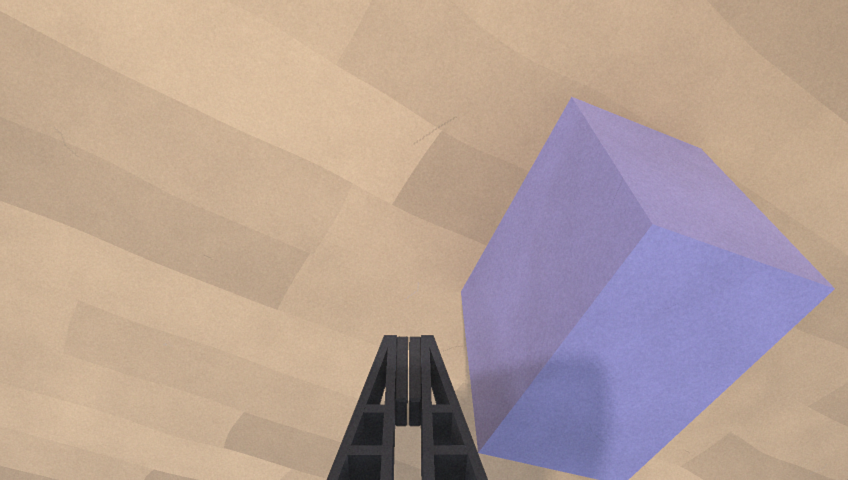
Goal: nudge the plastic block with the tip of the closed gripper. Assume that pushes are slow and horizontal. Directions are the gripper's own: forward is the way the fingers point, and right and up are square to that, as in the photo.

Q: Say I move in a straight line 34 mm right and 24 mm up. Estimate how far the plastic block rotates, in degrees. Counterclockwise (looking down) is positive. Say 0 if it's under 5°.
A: -15

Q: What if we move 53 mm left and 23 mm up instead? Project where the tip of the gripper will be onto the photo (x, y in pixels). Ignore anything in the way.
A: (130, 262)

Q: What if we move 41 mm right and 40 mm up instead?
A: (640, 194)
